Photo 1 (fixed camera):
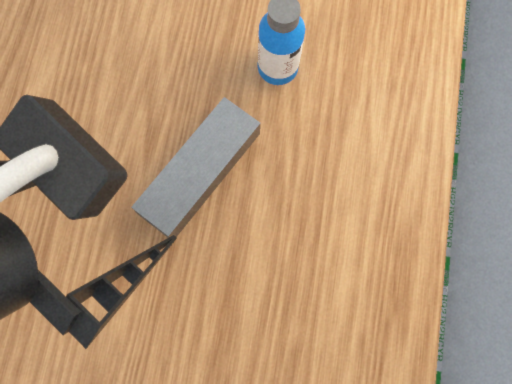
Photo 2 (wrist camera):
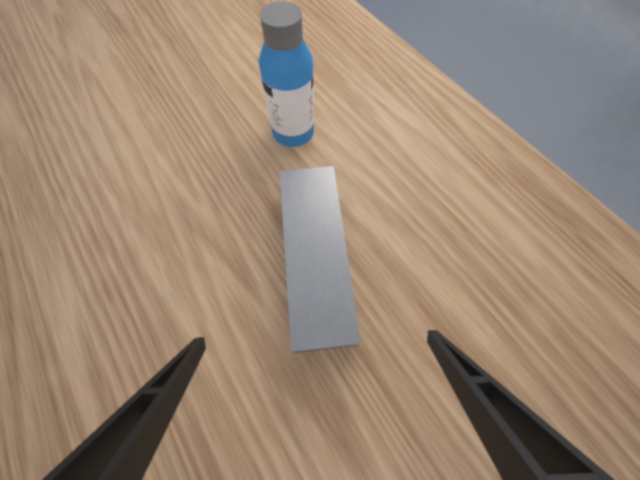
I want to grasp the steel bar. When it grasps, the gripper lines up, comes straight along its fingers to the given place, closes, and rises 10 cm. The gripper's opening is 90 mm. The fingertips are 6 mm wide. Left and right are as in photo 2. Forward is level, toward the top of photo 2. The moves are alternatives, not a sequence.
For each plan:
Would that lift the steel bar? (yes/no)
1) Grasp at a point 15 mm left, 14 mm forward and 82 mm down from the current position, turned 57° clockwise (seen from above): no
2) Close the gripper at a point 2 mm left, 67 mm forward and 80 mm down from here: yes
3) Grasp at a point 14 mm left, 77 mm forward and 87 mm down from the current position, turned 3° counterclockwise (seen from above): yes
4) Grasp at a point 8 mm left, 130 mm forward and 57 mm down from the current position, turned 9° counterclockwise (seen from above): no
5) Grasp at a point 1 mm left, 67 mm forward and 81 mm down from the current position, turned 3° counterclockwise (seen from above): yes
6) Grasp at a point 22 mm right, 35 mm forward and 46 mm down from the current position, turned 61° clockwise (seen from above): no
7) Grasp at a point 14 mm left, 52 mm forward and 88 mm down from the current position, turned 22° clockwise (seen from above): no
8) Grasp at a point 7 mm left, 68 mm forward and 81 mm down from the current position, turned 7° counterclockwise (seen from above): yes
